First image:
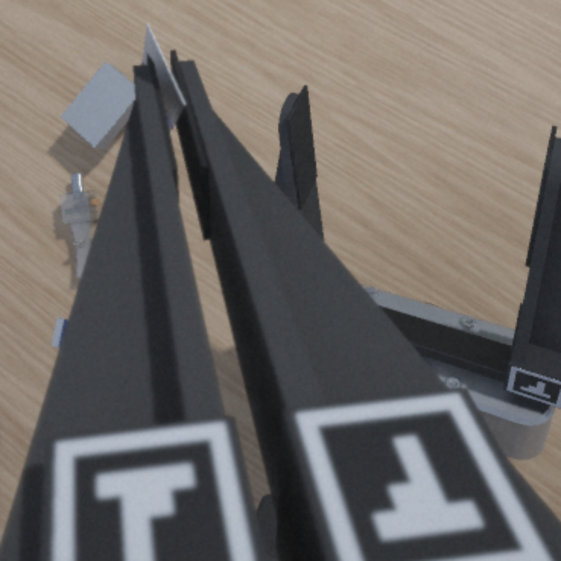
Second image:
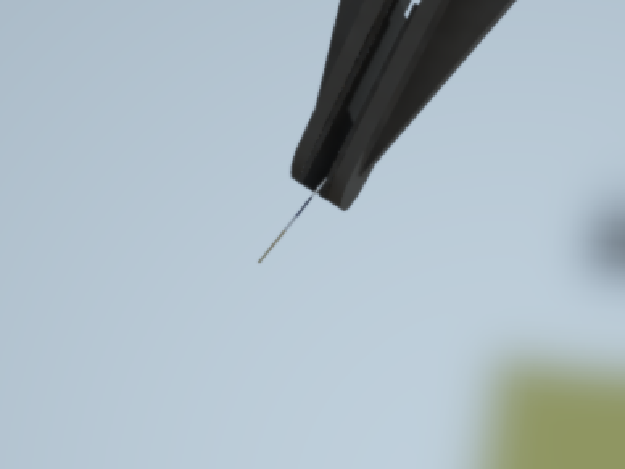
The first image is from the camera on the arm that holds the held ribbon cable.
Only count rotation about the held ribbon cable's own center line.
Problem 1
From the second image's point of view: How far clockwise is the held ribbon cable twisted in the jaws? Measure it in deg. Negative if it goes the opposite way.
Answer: +18
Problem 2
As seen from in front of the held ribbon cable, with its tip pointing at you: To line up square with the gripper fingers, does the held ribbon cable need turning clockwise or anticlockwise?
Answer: anticlockwise
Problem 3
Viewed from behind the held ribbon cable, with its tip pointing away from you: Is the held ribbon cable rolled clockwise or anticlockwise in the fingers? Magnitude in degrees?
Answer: 18 degrees anticlockwise
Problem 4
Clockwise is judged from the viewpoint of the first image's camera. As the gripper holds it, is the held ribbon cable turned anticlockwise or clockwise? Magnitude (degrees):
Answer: 18 degrees anticlockwise
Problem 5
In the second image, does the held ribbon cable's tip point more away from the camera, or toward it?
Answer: toward
